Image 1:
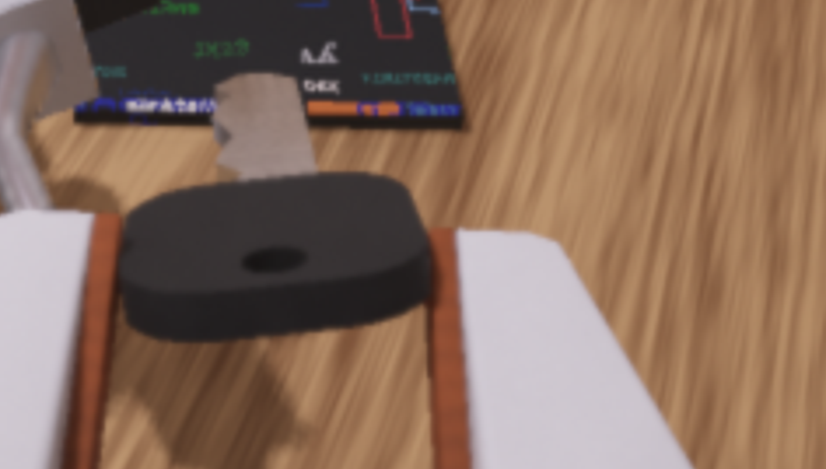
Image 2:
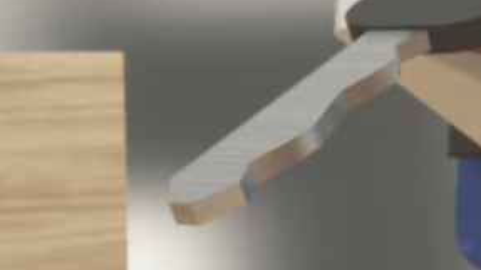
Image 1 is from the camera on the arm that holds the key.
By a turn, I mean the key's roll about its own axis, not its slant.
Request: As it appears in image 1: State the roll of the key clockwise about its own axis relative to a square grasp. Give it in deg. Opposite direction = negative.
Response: -7
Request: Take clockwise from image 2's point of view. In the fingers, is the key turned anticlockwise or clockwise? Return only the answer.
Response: Clockwise
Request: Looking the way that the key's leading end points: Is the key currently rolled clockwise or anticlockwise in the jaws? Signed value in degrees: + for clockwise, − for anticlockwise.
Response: -7
